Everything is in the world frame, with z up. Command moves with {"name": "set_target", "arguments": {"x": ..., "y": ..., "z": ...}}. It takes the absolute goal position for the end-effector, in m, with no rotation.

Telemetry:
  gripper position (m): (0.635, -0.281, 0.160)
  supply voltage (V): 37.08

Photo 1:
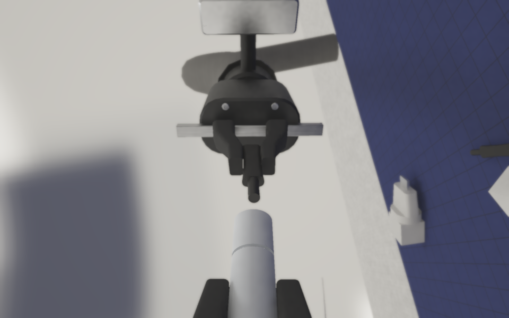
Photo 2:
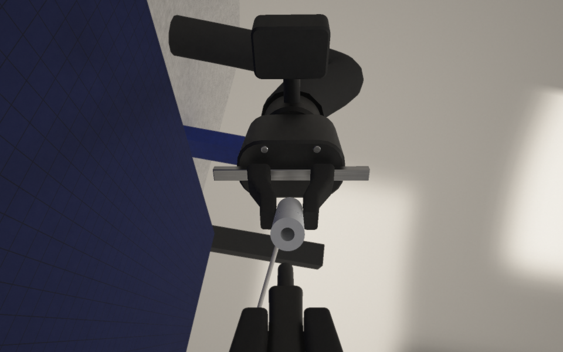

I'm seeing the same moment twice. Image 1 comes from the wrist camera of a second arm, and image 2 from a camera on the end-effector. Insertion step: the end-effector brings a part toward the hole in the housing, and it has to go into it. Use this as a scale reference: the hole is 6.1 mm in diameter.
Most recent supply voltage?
37.08 V
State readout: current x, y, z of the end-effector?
(0.635, -0.281, 0.160)
